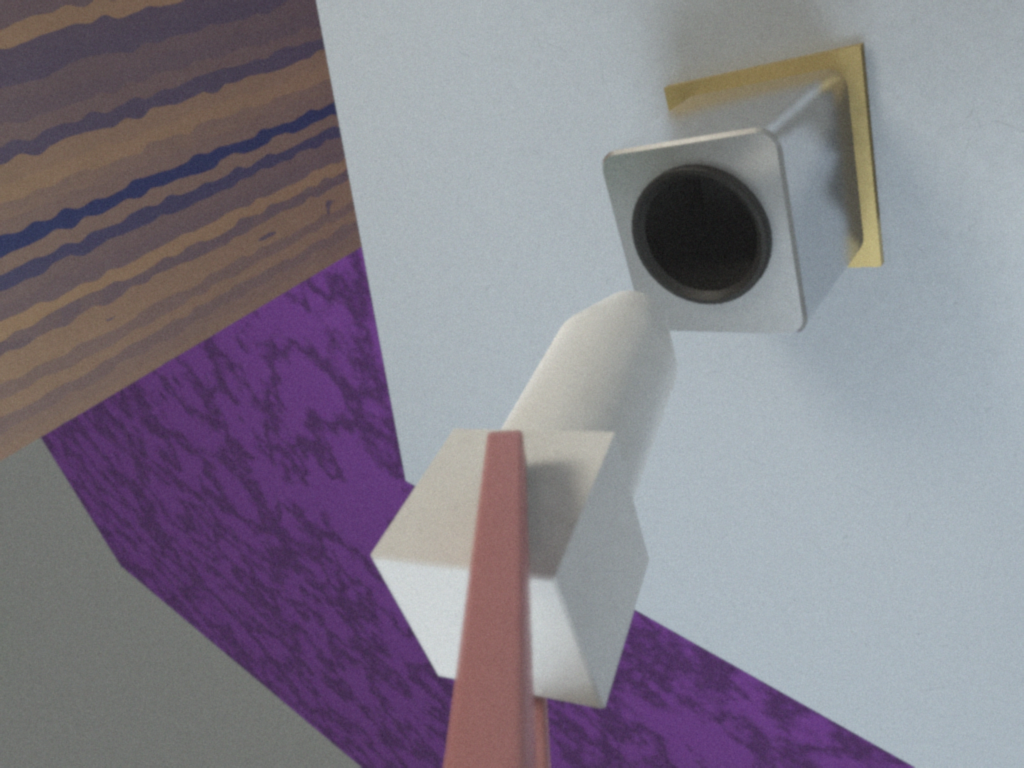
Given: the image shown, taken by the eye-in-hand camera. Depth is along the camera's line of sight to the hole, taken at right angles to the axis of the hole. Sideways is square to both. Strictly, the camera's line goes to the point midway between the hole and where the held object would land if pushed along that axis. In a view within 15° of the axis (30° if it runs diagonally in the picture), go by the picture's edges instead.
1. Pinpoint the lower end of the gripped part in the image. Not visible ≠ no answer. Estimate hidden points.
(632, 320)

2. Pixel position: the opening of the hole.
(695, 240)

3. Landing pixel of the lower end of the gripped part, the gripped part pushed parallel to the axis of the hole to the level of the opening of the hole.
(696, 257)

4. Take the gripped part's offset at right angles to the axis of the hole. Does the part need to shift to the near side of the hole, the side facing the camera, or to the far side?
near

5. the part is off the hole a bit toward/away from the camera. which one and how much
away, 4 mm

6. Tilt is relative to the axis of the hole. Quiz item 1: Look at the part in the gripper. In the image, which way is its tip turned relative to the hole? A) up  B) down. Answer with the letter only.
A

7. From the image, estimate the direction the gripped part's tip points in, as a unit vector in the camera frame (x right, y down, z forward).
[0.36, -0.60, 0.72]

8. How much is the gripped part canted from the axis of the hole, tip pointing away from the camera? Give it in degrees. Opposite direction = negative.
8.7

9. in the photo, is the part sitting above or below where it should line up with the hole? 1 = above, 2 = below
2

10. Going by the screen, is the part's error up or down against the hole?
The error is down on the screen.
